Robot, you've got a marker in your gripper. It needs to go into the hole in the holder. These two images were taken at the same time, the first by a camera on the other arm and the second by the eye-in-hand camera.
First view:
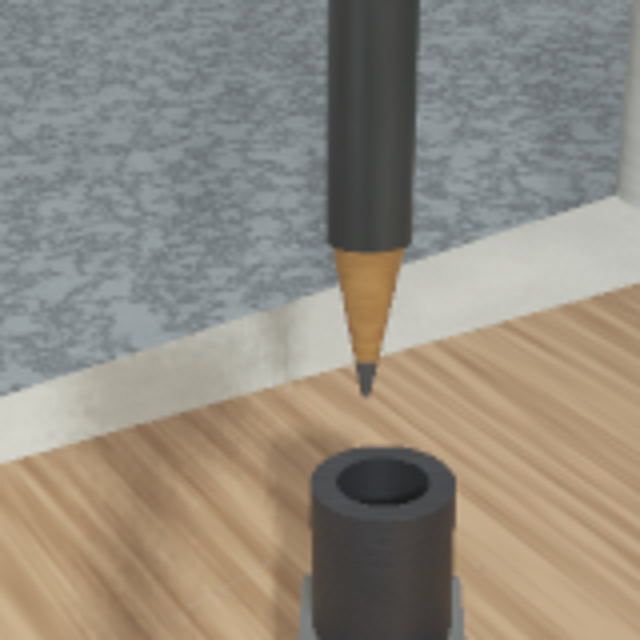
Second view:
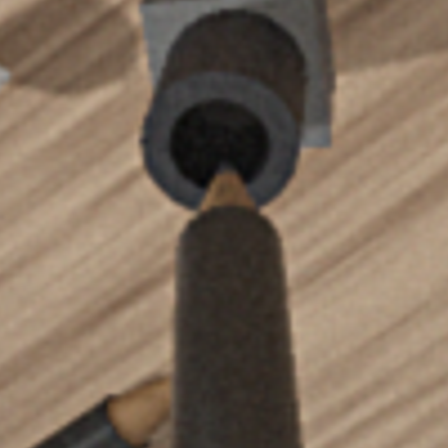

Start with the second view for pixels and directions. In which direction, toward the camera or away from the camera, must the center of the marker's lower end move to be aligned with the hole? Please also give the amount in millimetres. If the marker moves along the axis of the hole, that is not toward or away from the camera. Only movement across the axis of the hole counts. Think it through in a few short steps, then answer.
The second view: leading end at (226, 166), hole at (219, 146)
The first view: leading end at (365, 396), hole at (383, 481)
Let g be the gap along the axis, d the offset away from the second view's camera, and s the offset to the right in the second view
s ≈ 1.6 mm
In the second view it looks 2.5 mm out along the axis: 0.41 g + 0.91 d - 0.01 s = 2.5
In the first view it looks 13.3 mm out along the axis: 0.85 g - 0.17 d + 0.49 s = 13.3
Solving: g = 14.0 mm, d = -3.5 mm
Final answer: away, 3.5 mm

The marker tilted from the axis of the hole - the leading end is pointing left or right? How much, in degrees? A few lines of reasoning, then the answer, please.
Leading end at (226, 166)
50 mm back along its center line: (233, 358)
If it were straight, that would be at (184, 357)
The difference has a component of 47.9 px right
At about 9.41 px/mm, that's 47.9 / 9.41 = 5.1 mm
Its back end leans asin(5.1 / 50) = 6° that way, so its leading end points left
Final answer: left, 6 degrees

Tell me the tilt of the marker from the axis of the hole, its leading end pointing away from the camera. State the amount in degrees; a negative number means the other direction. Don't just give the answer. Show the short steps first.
Leading end at (226, 166)
50 mm back along its center line: (233, 358)
If it were straight, that would be at (184, 357)
The difference has a component of 8.4 px toward the camera
At about 7.86 px/mm, that's 8.4 / 7.86 = 1.1 mm
Its back end leans asin(1.1 / 50) = 1° that way, so its leading end points away from the camera
Final answer: +1

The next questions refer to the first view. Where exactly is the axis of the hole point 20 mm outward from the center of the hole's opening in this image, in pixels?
(384, 369)

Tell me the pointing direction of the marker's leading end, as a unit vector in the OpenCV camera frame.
[0.03, 0.91, 0.41]

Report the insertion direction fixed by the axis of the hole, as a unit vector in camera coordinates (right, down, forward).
[0.05, 0.87, 0.50]

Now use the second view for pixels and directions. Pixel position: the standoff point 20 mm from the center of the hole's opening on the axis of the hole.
(205, 206)

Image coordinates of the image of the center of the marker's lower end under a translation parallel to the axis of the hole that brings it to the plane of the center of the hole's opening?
(235, 126)

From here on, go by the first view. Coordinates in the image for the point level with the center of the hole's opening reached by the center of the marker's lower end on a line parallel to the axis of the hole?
(365, 472)
